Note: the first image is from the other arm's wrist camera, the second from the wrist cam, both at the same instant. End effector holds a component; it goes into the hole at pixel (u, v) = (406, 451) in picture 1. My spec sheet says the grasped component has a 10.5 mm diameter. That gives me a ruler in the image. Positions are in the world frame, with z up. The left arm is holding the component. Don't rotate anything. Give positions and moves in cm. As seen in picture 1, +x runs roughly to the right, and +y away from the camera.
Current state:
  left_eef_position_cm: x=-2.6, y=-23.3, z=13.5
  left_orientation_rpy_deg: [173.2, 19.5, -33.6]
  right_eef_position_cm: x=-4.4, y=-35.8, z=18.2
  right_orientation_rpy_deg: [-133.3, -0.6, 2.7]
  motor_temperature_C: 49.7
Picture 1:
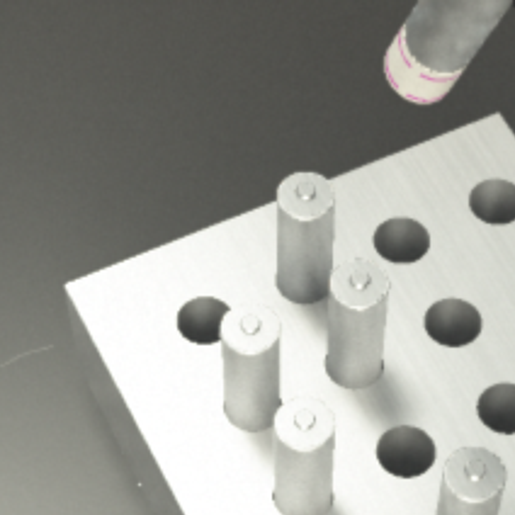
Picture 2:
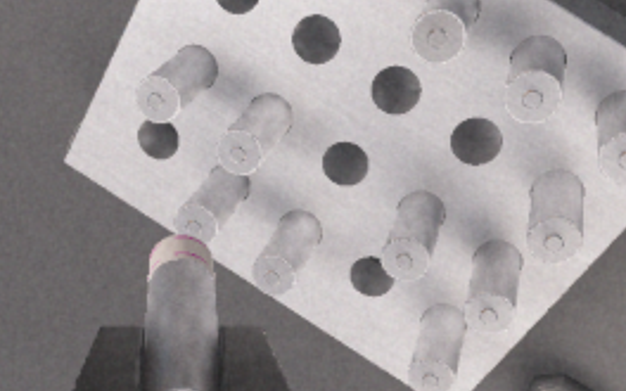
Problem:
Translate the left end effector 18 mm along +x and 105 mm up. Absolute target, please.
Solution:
x=-0.8, y=-23.3, z=24.0
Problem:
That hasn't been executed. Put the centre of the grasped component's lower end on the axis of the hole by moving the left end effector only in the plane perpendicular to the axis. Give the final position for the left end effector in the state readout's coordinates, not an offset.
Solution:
x=-2.2, y=-24.9, z=13.5
